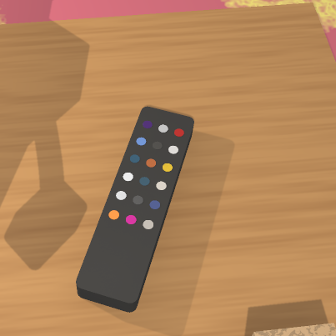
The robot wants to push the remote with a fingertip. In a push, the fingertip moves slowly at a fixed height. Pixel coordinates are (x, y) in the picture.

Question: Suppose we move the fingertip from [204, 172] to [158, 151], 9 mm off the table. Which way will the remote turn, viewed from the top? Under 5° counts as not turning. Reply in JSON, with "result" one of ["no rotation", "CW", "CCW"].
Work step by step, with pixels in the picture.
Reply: In the picture, it goes mostly left.
The center of mass is at [139, 201].
The push's line passes above the center of mass.
Pushing left, above the center of mass, turns it counterclockwise.
Answer: {"result": "CCW"}
